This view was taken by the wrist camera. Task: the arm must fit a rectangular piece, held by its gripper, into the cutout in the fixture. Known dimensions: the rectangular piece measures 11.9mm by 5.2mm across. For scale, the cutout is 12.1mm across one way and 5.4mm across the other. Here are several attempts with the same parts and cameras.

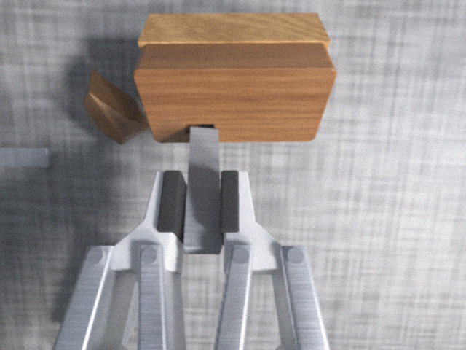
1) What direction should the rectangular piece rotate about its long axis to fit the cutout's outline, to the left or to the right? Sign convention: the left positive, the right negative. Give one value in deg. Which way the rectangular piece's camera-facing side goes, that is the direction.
+9.6
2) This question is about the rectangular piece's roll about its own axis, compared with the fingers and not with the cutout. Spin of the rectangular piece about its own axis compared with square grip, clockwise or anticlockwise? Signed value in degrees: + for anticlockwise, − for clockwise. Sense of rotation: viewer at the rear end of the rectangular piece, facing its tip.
-9.5
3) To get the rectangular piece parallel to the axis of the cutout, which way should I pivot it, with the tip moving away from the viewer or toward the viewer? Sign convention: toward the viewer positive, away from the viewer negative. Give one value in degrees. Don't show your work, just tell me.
+0.8
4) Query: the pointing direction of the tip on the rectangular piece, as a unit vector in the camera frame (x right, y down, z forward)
[-0.06, -0.79, 0.61]

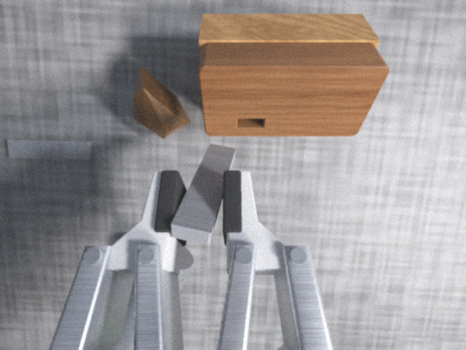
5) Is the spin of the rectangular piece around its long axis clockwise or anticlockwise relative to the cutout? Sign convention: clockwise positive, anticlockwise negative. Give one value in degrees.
+7.4
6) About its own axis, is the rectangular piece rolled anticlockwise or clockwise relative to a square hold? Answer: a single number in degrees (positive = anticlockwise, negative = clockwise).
-8.8
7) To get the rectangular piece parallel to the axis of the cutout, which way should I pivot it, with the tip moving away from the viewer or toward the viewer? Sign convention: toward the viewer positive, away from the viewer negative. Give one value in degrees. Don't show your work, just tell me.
+20.4
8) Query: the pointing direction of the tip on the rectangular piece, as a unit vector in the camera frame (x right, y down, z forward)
[0.14, -0.54, 0.83]

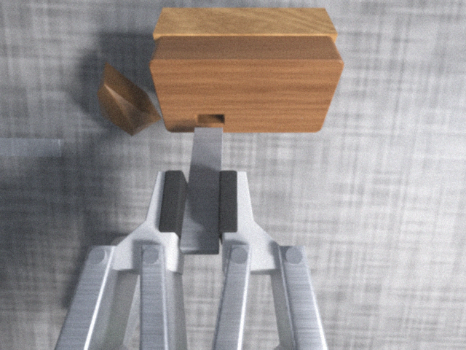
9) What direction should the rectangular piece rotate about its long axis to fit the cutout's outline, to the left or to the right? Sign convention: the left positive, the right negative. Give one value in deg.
0.0
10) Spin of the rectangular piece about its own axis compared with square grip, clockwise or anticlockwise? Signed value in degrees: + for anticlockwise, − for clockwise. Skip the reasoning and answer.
0.0
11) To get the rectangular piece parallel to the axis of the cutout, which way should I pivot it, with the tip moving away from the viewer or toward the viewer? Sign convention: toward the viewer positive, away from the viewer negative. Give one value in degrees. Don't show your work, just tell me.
0.0
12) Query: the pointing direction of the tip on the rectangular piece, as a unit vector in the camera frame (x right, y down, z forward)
[0.00, -0.80, 0.60]

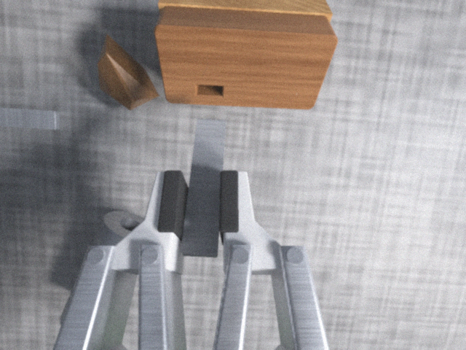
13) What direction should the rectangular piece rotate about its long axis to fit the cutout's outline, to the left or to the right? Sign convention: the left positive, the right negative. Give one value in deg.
-0.1
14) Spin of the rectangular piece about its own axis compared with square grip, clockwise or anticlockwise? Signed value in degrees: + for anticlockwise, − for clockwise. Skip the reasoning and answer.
-3.0
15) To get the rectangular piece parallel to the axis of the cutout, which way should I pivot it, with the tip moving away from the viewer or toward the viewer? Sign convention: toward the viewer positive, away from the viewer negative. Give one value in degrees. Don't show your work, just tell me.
-10.9
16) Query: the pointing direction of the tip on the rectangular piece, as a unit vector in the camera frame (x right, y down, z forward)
[0.04, -0.90, 0.44]
